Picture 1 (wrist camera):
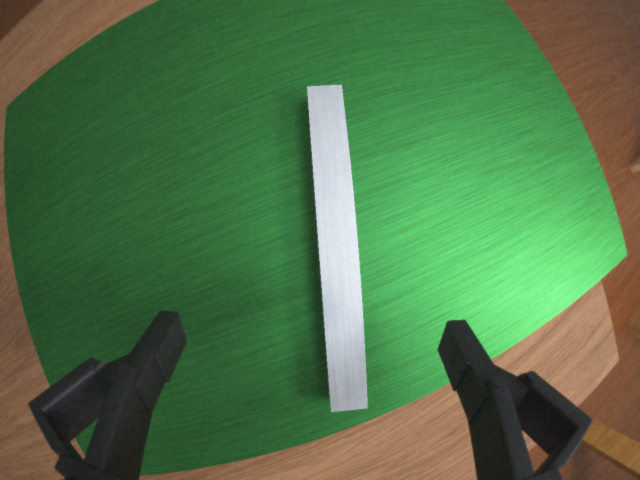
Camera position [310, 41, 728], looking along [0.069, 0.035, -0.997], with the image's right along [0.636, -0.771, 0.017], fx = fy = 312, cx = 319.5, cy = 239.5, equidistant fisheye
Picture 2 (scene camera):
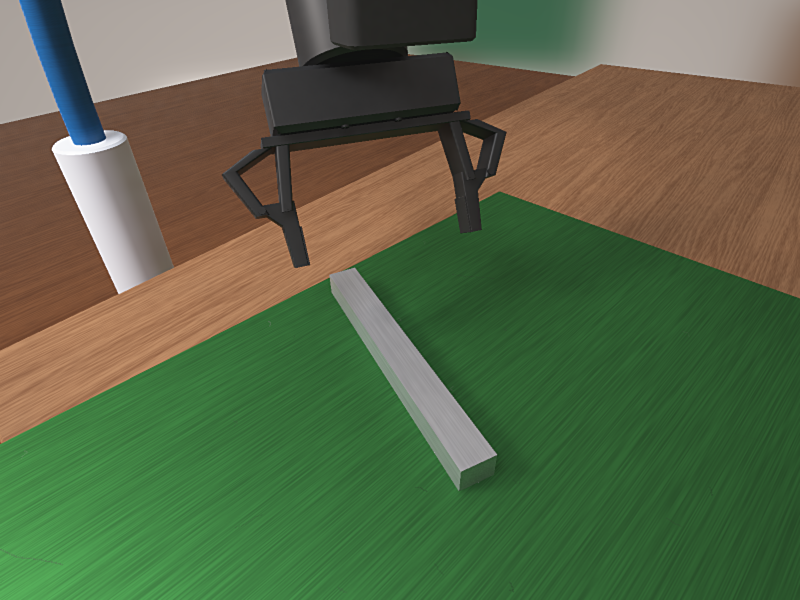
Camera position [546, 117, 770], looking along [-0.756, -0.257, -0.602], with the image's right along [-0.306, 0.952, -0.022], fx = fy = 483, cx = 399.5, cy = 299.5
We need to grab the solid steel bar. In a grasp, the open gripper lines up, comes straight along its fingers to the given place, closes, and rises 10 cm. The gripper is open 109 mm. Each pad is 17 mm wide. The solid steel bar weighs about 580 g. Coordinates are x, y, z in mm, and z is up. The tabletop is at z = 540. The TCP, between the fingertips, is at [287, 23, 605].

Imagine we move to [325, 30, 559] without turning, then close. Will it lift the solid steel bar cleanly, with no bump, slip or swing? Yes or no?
Yes

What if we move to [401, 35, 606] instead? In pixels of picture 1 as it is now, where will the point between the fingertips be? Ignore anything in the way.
[451, 116]

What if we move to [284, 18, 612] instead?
[318, 354]

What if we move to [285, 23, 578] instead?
[310, 326]

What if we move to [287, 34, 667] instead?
[268, 372]

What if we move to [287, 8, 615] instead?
[343, 366]

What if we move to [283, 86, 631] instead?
[163, 237]

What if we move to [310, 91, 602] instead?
[224, 187]

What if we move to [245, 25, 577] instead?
[258, 381]
